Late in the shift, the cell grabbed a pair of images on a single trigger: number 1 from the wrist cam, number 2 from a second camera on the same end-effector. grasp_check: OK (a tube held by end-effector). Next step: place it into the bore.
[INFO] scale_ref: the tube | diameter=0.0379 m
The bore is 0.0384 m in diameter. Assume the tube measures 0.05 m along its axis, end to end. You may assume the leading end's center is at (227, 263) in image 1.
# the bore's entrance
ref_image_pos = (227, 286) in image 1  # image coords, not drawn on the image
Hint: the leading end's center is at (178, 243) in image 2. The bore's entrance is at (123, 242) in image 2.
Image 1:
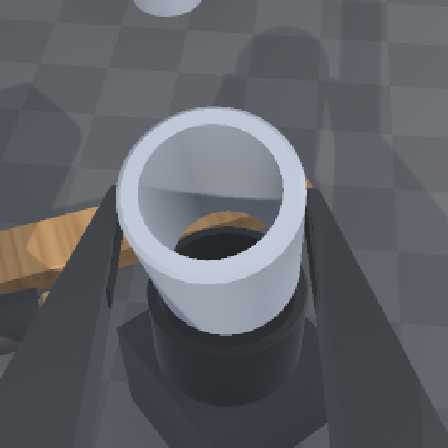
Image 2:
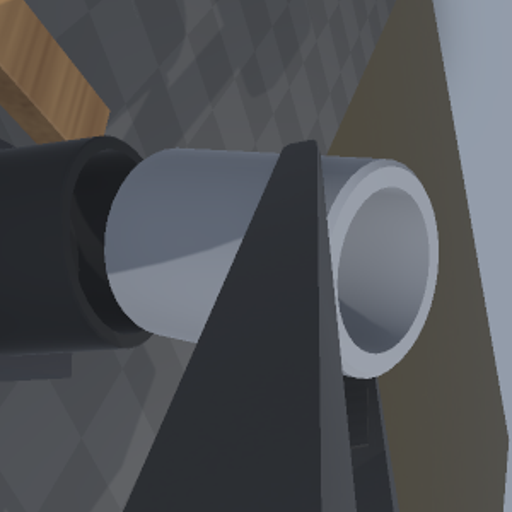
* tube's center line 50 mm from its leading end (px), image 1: (210, 190)
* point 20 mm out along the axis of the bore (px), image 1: (226, 240)
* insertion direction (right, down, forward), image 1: [0.00, 0.61, 0.79]
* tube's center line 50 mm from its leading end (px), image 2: (385, 271)
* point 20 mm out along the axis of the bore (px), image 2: (211, 233)
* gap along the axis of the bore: 1.34 cm
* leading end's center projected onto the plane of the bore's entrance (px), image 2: (120, 248)
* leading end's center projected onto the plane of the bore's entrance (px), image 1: (227, 292)
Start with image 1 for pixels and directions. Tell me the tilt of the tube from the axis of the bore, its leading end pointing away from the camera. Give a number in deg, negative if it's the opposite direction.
21
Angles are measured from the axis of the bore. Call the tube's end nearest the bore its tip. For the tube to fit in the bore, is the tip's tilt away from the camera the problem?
Yes
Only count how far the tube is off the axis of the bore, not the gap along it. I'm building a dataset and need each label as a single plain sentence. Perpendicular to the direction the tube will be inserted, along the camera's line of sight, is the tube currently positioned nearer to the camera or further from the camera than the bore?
It is positioned nearer to the camera.
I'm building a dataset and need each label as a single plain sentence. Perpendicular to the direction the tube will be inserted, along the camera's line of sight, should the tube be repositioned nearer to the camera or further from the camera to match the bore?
It should be repositioned further from the camera.
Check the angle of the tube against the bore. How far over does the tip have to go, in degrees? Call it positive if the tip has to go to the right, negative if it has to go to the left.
-4°
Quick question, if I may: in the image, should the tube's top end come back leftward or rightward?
It should come back 4° rightward.
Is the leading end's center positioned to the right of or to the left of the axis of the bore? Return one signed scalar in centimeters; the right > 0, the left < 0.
0.00
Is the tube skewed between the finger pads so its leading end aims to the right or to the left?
right
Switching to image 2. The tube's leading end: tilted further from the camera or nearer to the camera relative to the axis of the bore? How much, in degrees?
further, 19 deg
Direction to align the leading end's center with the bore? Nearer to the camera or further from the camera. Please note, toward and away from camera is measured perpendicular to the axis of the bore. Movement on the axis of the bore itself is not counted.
further
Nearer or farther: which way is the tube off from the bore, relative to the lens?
Nearer
